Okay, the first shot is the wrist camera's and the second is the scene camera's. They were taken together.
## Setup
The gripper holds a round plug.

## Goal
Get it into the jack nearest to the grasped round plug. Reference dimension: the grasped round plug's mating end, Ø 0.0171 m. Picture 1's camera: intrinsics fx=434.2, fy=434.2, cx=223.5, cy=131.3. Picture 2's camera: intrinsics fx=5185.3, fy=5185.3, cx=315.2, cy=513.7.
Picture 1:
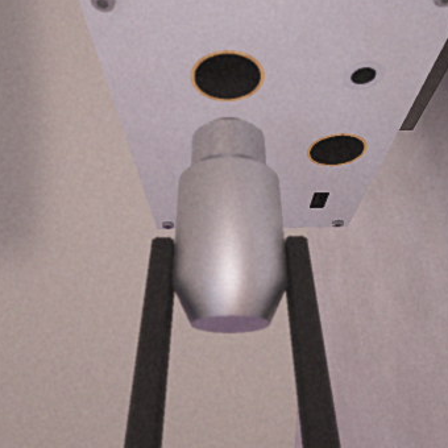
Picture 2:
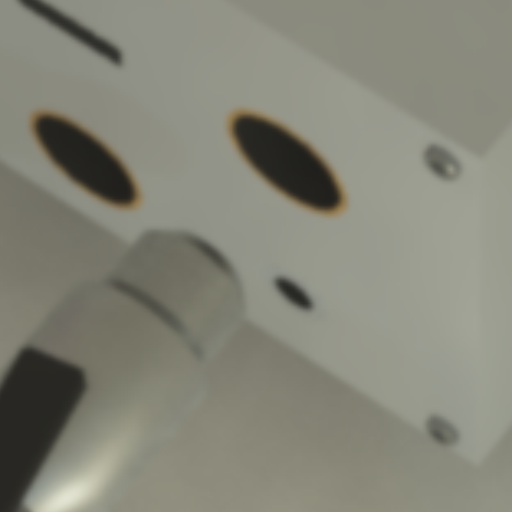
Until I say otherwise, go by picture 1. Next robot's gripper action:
It's lined up and straight, so push it straight in.
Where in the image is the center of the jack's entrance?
[227, 77]
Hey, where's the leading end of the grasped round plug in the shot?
[228, 132]
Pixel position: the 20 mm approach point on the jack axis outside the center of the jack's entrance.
[228, 140]
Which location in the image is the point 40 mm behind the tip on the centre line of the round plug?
[230, 308]
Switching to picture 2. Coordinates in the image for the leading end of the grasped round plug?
[205, 261]
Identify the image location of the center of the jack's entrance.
[286, 162]
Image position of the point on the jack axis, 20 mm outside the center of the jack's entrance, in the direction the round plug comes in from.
[194, 273]
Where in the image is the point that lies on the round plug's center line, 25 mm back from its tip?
[86, 402]
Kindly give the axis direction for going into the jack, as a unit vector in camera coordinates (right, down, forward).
[0.59, -0.73, 0.34]
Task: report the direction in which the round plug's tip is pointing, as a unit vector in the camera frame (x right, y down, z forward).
[0.59, -0.73, 0.34]
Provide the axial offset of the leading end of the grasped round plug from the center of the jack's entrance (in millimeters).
17.8 mm
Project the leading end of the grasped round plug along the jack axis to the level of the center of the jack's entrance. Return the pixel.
[287, 163]
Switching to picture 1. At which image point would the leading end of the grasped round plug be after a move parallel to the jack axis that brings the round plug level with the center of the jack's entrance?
[227, 77]
